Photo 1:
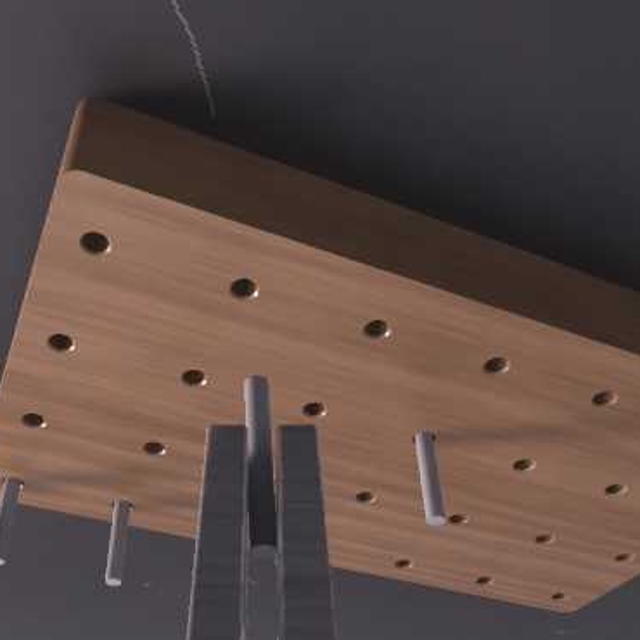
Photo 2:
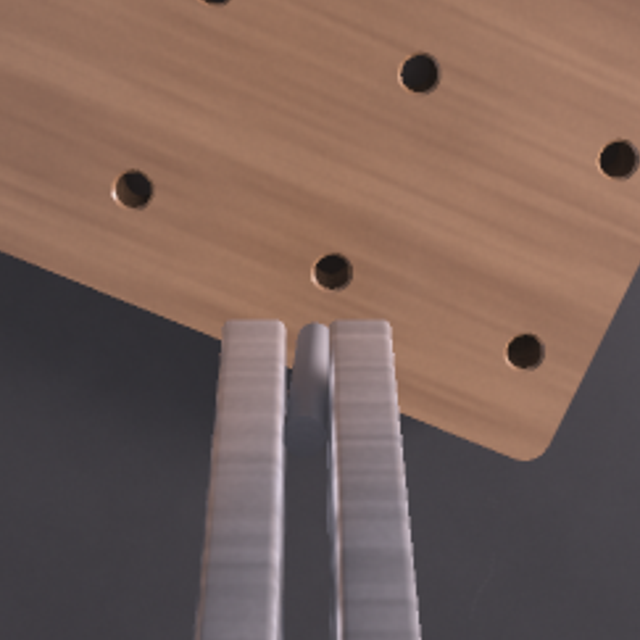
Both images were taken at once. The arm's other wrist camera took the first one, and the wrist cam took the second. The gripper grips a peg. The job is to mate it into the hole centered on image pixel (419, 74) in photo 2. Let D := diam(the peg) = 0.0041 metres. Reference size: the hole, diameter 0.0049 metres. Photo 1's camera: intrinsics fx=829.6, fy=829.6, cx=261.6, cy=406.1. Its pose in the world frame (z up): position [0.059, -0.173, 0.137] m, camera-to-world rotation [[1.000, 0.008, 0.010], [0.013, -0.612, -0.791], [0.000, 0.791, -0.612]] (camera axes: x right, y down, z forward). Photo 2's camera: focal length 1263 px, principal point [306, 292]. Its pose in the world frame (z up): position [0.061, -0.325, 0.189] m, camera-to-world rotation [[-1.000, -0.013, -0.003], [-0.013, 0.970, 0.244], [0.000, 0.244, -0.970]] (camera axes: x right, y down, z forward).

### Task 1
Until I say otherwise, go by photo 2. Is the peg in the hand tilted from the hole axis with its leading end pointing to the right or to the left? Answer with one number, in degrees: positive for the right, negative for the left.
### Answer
+2
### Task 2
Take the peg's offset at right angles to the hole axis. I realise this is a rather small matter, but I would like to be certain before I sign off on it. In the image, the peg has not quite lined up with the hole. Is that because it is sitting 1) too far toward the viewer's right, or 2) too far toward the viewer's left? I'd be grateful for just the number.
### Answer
2
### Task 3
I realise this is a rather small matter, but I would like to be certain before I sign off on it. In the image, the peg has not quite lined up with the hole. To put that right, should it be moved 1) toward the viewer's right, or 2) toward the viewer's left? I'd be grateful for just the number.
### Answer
1
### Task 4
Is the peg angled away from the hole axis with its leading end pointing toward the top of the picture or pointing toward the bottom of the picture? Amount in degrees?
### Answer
0°
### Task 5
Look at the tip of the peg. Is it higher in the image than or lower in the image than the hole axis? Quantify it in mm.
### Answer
Lower, 28.9 mm
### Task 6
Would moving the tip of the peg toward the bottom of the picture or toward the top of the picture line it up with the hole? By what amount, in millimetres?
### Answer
Up, 28.9 mm
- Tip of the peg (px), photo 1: [256, 383]
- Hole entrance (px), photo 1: [194, 378]
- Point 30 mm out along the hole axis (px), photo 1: [186, 496]
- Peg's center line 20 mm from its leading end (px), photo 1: [260, 481]
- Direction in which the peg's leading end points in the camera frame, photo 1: [-0.04, -0.79, 0.61]
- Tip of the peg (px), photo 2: [314, 339]
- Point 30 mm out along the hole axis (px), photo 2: [443, 95]
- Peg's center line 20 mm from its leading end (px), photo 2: [308, 394]
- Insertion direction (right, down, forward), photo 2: [0.00, -0.24, 0.97]
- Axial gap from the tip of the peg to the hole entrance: 25.0 mm
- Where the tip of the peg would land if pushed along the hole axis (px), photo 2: [313, 288]
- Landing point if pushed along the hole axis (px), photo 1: [257, 281]
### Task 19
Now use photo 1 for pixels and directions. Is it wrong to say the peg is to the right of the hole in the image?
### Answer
No
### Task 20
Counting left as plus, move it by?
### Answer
12.0 mm
